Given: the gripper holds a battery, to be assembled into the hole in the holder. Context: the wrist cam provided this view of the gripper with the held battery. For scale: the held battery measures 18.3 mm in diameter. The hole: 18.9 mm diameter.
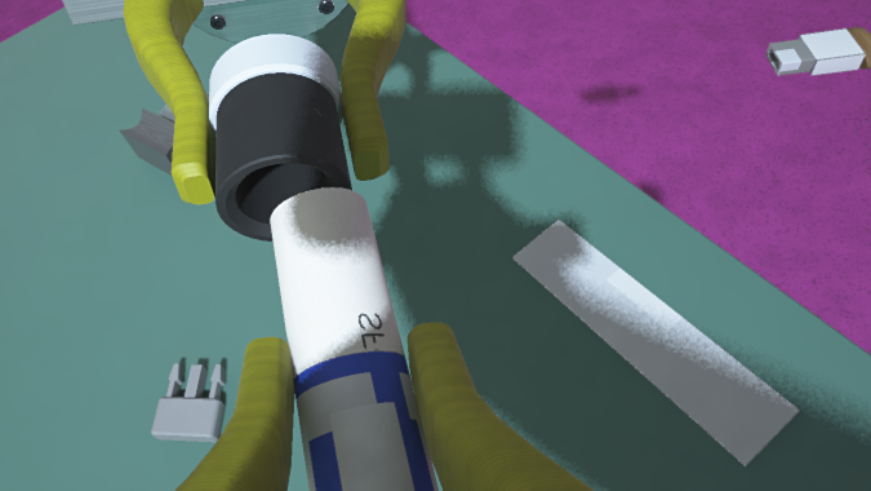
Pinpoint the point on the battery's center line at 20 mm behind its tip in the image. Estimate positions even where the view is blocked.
[339, 316]

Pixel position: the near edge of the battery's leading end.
[317, 187]

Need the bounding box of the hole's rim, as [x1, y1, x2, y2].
[235, 170, 333, 232]

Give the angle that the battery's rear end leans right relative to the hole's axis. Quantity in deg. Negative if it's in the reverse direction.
+3

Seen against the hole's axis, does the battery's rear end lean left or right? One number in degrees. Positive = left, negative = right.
-3

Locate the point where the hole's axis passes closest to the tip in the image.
[286, 218]

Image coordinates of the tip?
[318, 212]

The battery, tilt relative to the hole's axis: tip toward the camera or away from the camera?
Toward

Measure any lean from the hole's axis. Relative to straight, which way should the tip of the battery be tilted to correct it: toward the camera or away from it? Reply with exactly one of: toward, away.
away

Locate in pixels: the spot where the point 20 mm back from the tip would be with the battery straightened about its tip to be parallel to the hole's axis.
[331, 309]

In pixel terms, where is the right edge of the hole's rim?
[333, 196]

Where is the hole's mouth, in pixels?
[285, 202]

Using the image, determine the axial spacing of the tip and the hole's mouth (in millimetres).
3.8 mm

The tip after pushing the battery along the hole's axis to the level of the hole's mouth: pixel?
[316, 197]
